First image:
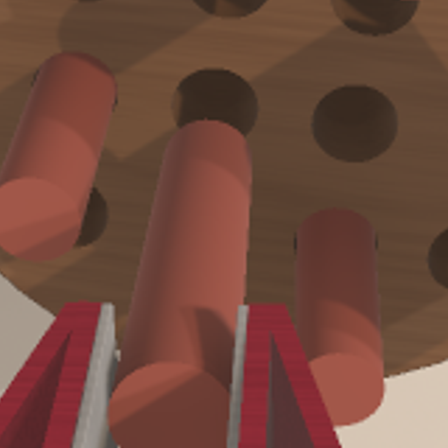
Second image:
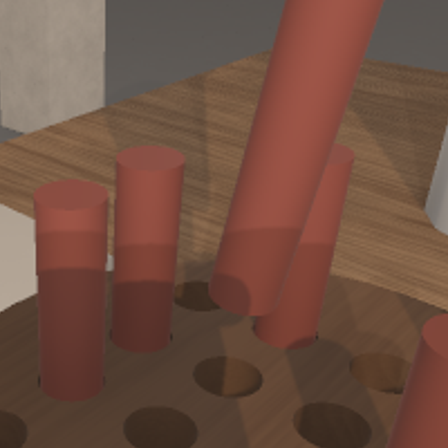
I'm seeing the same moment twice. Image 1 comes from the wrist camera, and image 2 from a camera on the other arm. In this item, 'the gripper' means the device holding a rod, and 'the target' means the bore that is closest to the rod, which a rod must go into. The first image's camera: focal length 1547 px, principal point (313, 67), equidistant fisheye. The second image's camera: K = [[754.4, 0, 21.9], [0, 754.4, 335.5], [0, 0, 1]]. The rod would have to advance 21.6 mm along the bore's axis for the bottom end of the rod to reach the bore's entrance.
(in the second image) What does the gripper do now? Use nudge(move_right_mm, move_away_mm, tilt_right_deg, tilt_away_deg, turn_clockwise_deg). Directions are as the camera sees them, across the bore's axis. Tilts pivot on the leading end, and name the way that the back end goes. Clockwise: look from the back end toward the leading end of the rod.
nudge(-0.7, 0.5, -7, 4, 0)
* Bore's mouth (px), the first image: (214, 107)
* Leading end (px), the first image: (208, 161)
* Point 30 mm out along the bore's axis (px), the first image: (203, 192)
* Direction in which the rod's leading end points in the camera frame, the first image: [-0.02, -0.28, 0.96]
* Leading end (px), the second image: (242, 294)
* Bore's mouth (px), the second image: (227, 376)
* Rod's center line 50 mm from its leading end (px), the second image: (318, 49)
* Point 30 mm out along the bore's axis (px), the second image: (244, 256)
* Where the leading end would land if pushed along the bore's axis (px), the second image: (230, 378)
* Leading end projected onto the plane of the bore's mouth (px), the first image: (215, 103)
